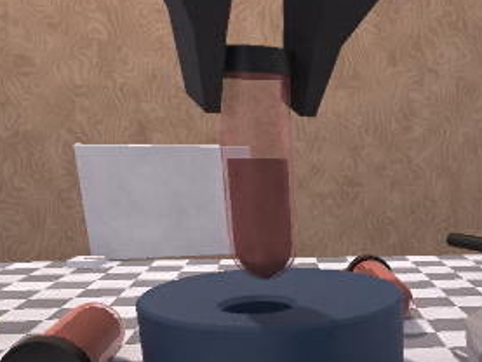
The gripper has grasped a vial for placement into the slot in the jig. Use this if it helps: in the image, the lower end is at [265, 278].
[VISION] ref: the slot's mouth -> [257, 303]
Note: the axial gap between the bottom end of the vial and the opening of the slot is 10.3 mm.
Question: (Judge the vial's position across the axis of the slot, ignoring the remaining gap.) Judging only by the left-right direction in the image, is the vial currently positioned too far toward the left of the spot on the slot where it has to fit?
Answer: No
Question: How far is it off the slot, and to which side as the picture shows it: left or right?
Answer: 3.4 mm to the right
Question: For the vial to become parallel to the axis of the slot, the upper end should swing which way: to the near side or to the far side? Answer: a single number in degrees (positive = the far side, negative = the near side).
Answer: -0.2
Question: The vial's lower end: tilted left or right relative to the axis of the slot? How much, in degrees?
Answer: 0.0°
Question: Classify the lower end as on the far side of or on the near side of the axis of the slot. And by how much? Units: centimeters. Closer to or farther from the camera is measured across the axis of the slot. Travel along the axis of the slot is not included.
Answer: Unclear from this view: probably between 0.70 cm to the near side and 0.50 cm to the far side. A closer look or another angle would help.
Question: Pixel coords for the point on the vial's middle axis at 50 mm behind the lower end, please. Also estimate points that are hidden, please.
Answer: [255, 128]
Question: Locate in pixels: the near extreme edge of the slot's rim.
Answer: [258, 312]
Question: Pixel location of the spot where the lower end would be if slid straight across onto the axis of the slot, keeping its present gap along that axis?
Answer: [255, 276]
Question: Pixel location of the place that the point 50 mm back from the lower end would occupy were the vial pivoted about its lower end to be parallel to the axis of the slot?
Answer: [255, 128]
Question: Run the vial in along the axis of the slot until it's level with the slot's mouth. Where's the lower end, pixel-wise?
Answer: [267, 306]
